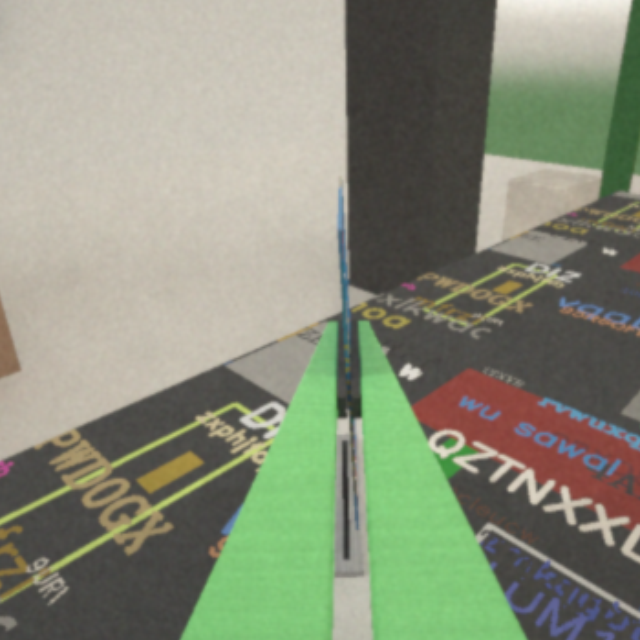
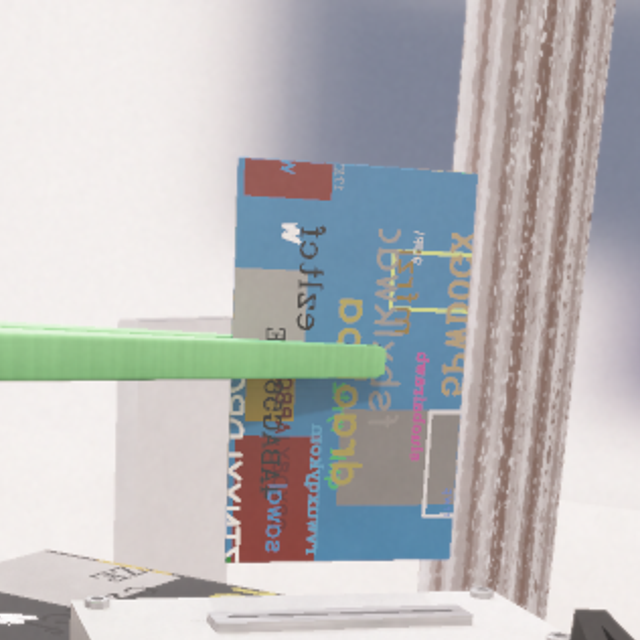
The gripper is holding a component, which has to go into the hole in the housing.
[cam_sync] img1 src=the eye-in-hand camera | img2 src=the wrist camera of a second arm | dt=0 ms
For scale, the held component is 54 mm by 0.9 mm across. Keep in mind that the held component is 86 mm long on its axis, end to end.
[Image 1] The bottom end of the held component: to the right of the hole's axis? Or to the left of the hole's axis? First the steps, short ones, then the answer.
Lower end at x=355, y=465, hole at x=345, y=492
Gap along the axis ≈ 13.4 mm
Pushed straight in, it lands at x=355, y=498
Its miss has a component of 10.1 px to the right
Scale that way ≈ 3.03 px/mm
Offset = 10.1 / 3.03 = 3.3 mm
Final answer: Right
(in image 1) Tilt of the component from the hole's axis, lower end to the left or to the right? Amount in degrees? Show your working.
Lower end at x=355, y=465
50 mm back along its center line: x=347, y=324
If it were straight, that would be at x=354, y=324
The difference has a component of 6.9 px to the left
At about 3.55 px/mm, that's 6.9 / 3.55 = 1.9 mm
Its upper end leans asin(1.9 / 50) = 2° that way, so its lower end points to the right
Final answer: Right, 2°
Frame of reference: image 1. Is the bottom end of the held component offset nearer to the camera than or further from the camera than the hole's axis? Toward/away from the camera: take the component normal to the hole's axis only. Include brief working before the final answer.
Image 1: lower end at x=355, y=465, hole at x=345, y=492
Image 2: lower end at x=339, y=561, hole at x=342, y=613
Let g be the gap along the axis, d the offset away from image 1's camera, and s the offset to the right in image 1
s ≈ 3.3 mm
In image 1 it looks 8.1 mm out along the axis: 0.74 g + 0.67 d - 0.01 s = 8.1
In image 2 it looks -1.4 mm across the axis (right is positive): 0.94 d + 0.34 s = -1.4
Solving: g = 13.4 mm, d = -2.7 mm
Final answer: Nearer
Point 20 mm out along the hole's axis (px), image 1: x=344, y=443
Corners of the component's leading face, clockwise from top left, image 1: x=353, y=418, x=355, y=417, x=358, y=526, x=355, y=527
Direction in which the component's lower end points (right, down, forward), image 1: [0.04, 0.91, 0.42]
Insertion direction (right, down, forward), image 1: [0.00, 0.91, 0.42]
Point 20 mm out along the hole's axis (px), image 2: x=348, y=529
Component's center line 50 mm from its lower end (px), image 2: x=351, y=337
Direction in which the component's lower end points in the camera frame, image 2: [-0.04, 0.97, 0.23]
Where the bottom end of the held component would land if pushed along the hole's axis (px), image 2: x=335, y=617
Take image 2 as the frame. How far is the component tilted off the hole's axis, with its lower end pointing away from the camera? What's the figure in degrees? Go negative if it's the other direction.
-2
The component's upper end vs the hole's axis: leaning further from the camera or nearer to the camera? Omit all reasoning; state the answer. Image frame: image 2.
Further
